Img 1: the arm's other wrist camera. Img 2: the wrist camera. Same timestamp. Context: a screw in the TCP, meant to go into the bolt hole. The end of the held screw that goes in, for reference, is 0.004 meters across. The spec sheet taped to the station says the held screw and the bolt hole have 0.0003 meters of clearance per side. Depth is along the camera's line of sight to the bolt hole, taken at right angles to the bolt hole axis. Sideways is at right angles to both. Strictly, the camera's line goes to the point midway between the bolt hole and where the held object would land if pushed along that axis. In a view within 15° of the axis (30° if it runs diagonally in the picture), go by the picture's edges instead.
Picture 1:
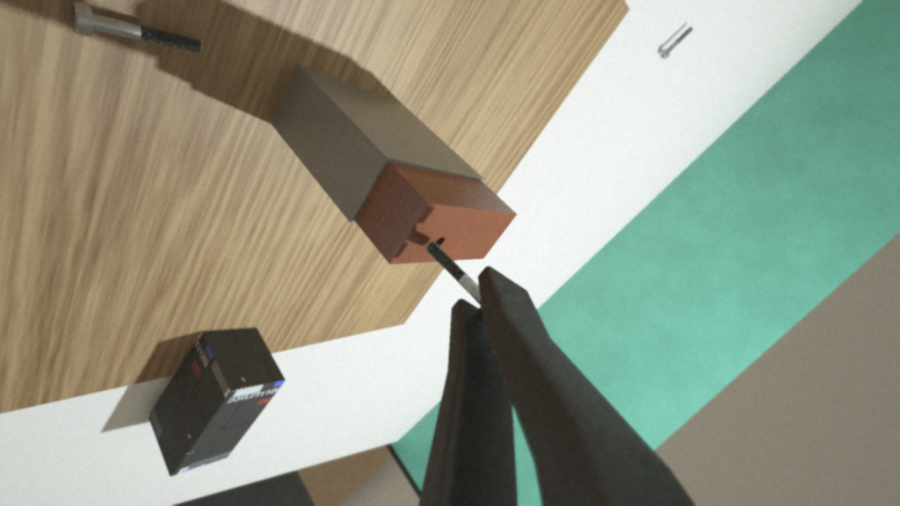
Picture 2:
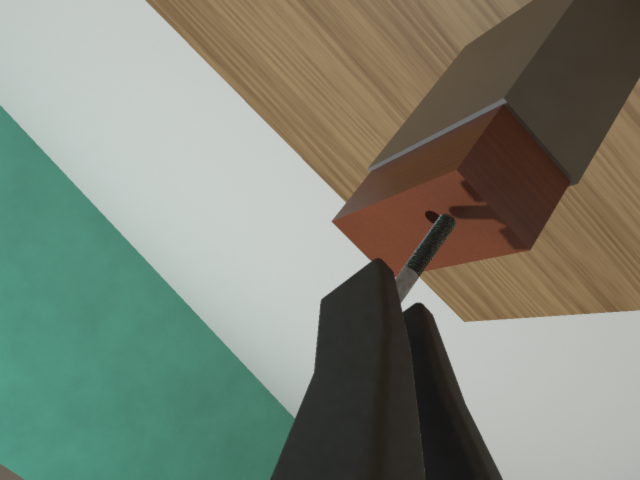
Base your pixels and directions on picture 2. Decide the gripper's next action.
Swing the screw's rear end 4° nearer to the camera, pivoting on its tip. Shift the screw 2.9 mm to the left and 6.1 mm further from the camera. Then guide it straight in.
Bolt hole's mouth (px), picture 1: x=439, y=242
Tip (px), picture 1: x=430, y=245
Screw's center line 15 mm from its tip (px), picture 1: x=462, y=277
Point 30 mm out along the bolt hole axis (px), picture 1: x=499, y=308
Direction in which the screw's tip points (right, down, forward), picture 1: [-0.65, -0.65, 0.38]
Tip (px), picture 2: x=448, y=219
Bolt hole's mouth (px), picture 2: x=433, y=217
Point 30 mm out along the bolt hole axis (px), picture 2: x=361, y=320
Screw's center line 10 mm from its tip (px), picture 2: x=424, y=253
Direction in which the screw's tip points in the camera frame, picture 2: [0.59, -0.73, 0.35]
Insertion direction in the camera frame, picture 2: [0.56, -0.72, 0.41]
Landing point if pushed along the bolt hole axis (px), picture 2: x=453, y=212
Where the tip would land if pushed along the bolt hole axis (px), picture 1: x=426, y=241

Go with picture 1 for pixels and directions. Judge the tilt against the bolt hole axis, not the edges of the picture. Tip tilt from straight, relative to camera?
3° toward the camera.

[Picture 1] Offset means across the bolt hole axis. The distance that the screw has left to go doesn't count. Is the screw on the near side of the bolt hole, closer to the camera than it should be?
Yes

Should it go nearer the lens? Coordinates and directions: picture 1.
No
